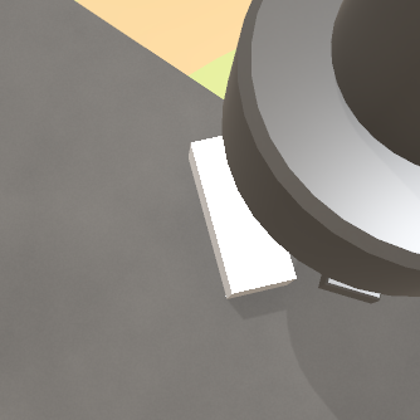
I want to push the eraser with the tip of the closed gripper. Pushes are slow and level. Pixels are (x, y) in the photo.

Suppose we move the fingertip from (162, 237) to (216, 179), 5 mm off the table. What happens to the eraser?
It slides, and turns clockwise by about 30° (seen from above).
